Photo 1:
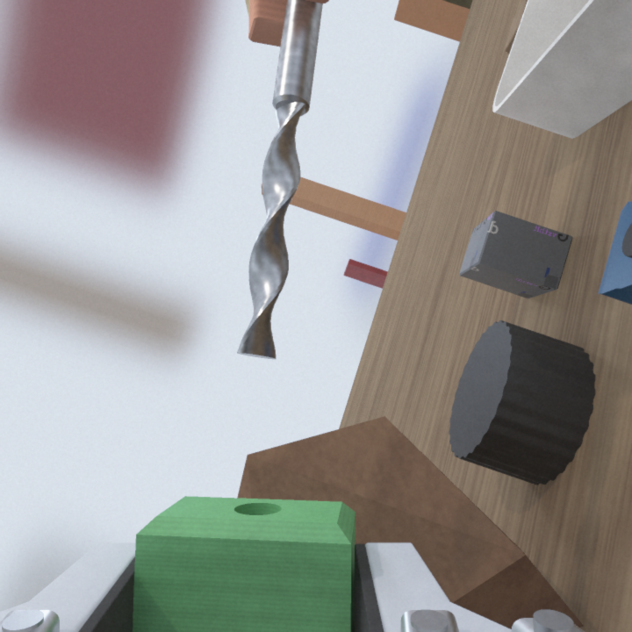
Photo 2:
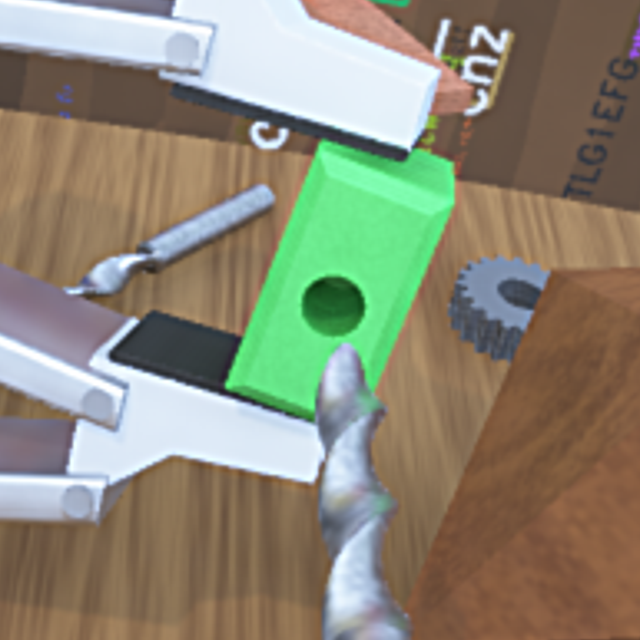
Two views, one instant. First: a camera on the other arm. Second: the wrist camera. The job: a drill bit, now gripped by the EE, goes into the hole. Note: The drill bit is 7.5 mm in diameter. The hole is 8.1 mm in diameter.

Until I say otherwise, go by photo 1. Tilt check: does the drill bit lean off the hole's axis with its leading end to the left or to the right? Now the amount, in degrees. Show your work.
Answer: Leading end at [256, 356]
50 mm back along its center line: [290, 109]
If it were straight, that would be at [261, 92]
The difference has a component of 29.5 px to the right
At about 5.15 px/mm, that's 29.5 / 5.15 = 5.7 mm
Its tail end leans asin(5.7 / 50) = 7° that way, so its leading end points to the left
Answer: 7° left
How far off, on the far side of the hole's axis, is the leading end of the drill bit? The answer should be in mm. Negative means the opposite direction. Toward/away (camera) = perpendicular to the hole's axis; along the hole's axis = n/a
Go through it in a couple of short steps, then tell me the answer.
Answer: Photo 1: leading end at [256, 356], hole at [258, 508]
Photo 2: leading end at [348, 373], hole at [333, 306]
Let g be the gap along the axis, d the offset away from photo 1's camera, and s the offset to the right in photo 1
s ≈ -0.7 mm
In photo 1 it looks 26.1 mm out along the axis: 0.97 g + 0.25 d = 26.1
In photo 2 it looks 3.3 mm across the axis (right is positive): 1.0 d + 0.06 s = 3.3
Solving: g = 26.0 mm, d = 3.3 mm
Answer: 3.3
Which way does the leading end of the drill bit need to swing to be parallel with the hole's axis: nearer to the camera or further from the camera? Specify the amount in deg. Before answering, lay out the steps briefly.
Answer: If it were straight, the drill bit would be seen about 91° from end-on
It's seen about 97° from end-on
Its tail end leans 97 - 91 = 6° further from the camera, so its leading end points nearer to the camera
Answer: 6° further
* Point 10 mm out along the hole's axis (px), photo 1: [259, 449]
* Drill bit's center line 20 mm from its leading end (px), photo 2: [355, 466]
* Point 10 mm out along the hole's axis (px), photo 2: [327, 330]
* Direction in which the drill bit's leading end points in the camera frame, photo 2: [-0.08, -0.49, 0.87]
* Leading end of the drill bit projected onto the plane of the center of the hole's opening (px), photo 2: [360, 305]
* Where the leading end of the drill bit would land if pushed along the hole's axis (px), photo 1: [254, 503]
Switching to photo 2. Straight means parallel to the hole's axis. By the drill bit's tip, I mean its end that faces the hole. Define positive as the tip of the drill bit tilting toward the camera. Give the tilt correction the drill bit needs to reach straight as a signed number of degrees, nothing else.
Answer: -6
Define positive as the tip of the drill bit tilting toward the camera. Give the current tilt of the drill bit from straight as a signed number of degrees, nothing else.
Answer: 6
